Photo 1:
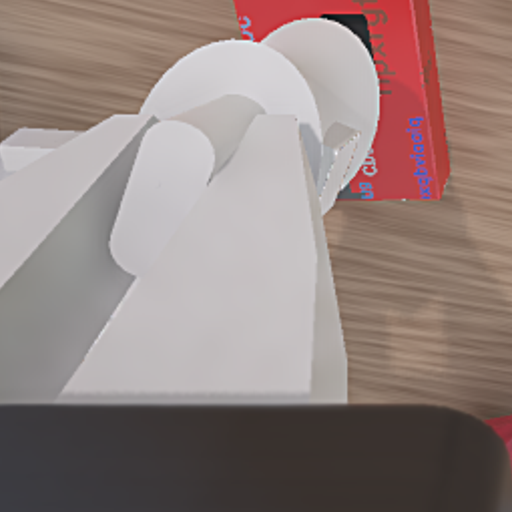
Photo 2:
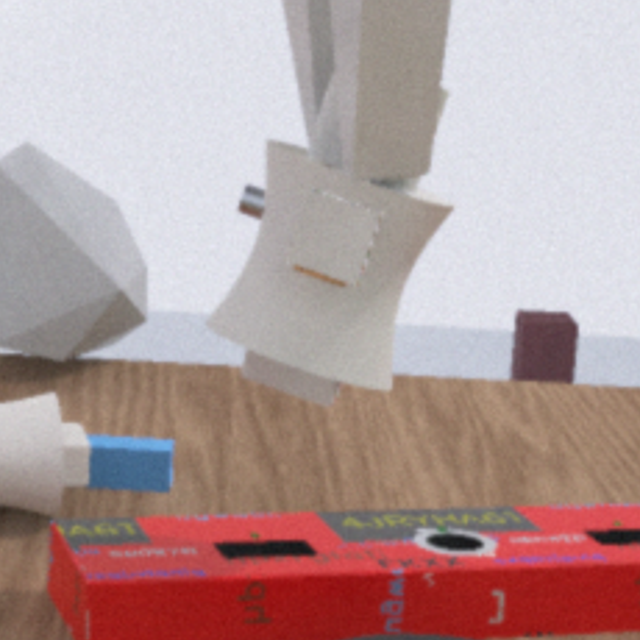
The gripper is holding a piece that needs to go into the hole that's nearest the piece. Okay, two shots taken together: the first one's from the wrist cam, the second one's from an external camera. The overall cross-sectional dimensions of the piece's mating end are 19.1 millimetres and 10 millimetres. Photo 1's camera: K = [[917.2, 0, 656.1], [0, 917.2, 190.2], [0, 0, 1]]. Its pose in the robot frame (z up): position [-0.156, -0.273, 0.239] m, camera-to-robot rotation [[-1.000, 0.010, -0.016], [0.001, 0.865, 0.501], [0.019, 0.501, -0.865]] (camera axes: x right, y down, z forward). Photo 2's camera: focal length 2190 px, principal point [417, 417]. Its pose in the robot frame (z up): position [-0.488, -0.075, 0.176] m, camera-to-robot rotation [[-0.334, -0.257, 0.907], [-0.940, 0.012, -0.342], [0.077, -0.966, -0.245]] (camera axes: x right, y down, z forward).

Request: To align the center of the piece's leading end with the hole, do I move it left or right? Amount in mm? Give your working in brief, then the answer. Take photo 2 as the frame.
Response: Leading end at [287, 388], hole at [265, 548]
Gap along the axis ≈ 33.6 mm
Pushed straight in, it lands at [277, 552]
Its miss has a component of 11.8 px right
Scale that way ≈ 5.04 px/mm
Offset = 11.8 / 5.04 = 2.3 mm
So: left, 2.3 mm
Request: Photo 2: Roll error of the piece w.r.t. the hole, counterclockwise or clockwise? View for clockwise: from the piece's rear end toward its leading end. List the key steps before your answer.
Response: Across its leading end, its midline runs from [244, 372] to [331, 403]
Matched to the hole, that would run from [245, 377] to [330, 399]
So it's rolled about 25° clockwise
So: clockwise
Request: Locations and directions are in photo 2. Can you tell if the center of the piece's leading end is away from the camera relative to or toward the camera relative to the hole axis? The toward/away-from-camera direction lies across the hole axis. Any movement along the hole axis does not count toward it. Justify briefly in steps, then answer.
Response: Photo 2: leading end at [287, 388], hole at [265, 548]
Photo 1: leading end at [313, 110], hole at [349, 55]
Let g be the gap along the axis, d the offset away from photo 2's camera, and s the offset to the right in photo 2
s ≈ 2.3 mm
In photo 2 it looks 31.4 mm out along the axis: 0.95 g + 0.31 d = 31.4
In photo 1 it looks 0.6 mm across the axis (right is positive): -0.92 d - 0.4 s = 0.6
Solving: g = 33.6 mm, d = -1.7 mm
So: toward
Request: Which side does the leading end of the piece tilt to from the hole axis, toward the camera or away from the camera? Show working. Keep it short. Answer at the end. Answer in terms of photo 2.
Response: If it were straight, the piece would be seen about 76° from end-on
It's seen about 79° from end-on
Its rear end leans 79 - 76 = 3° away from the camera, so its leading end points toward the camera
So: toward
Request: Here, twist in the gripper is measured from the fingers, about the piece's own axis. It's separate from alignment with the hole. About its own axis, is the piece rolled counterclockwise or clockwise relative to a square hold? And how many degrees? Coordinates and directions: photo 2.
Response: clockwise, 25 deg
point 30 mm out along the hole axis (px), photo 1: [309, 111]
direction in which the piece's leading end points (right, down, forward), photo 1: [-0.06, -0.26, 0.96]
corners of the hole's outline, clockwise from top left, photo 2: [210, 542], [305, 539], [320, 555], [224, 559]
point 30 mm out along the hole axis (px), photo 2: [274, 403]
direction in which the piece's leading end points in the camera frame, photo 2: [-0.33, 0.93, 0.19]
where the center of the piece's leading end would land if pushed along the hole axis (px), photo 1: [358, 47]
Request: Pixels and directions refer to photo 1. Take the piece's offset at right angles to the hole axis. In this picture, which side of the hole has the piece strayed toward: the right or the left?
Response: It has strayed toward the right.
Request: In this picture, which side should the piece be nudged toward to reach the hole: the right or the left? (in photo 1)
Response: It should be nudged toward the left.
